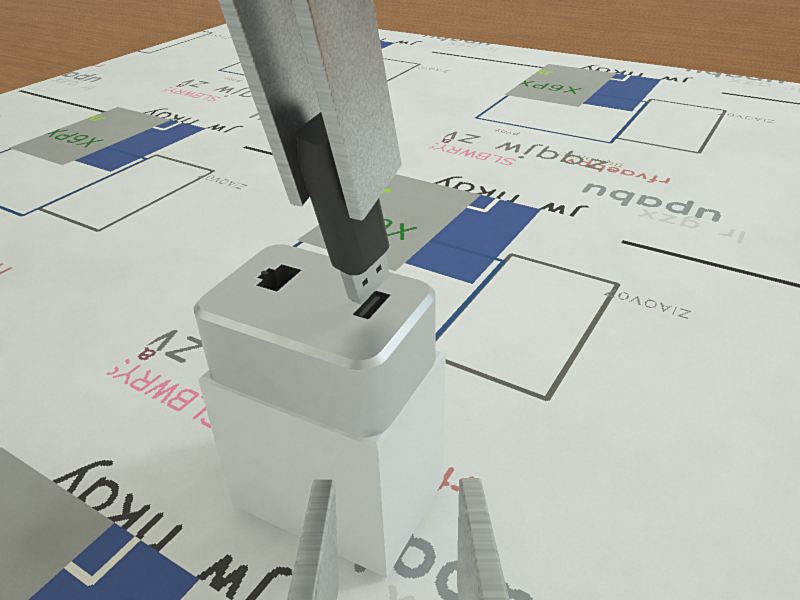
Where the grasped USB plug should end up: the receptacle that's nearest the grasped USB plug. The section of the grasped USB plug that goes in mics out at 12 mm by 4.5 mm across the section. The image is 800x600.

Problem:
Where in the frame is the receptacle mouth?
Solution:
(372, 304)
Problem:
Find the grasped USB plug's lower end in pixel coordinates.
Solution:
(369, 287)
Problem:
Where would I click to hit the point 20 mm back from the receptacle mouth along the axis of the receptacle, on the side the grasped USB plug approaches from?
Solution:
(367, 240)
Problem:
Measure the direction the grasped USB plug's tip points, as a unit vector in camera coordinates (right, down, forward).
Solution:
[0.14, 0.65, 0.75]
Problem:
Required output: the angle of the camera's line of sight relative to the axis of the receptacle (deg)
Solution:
54°
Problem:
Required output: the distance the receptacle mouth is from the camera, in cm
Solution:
17.8 cm
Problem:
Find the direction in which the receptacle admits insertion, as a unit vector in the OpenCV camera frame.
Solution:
[0.03, 0.81, 0.58]
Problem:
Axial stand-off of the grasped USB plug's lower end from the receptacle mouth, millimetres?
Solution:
8 mm
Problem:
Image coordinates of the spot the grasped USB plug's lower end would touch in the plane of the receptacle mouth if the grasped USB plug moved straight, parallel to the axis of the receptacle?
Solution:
(371, 311)
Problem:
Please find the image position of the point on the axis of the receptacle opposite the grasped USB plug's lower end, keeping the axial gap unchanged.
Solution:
(370, 280)
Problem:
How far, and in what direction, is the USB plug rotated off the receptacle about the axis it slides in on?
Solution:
13 degrees clockwise
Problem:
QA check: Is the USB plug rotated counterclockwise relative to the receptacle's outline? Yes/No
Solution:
No
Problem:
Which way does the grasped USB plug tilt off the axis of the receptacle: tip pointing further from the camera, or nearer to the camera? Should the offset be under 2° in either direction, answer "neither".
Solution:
further
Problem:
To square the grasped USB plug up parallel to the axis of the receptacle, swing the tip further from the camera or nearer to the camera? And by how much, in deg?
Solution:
nearer, 13°
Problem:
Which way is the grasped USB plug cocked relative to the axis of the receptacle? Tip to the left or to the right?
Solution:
right
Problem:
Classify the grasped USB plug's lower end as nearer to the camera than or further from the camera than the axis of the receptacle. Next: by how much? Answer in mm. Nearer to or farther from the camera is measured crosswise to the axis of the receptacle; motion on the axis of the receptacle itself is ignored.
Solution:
nearer, 3 mm
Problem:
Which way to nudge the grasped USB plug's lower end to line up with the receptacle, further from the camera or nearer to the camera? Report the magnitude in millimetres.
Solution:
further, 3 mm
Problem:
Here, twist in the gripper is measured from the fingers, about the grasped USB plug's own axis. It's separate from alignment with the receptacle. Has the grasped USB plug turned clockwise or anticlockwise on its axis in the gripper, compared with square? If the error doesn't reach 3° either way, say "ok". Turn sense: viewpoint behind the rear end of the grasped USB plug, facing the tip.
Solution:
clockwise
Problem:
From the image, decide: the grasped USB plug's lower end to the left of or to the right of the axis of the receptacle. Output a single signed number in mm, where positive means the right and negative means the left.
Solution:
0
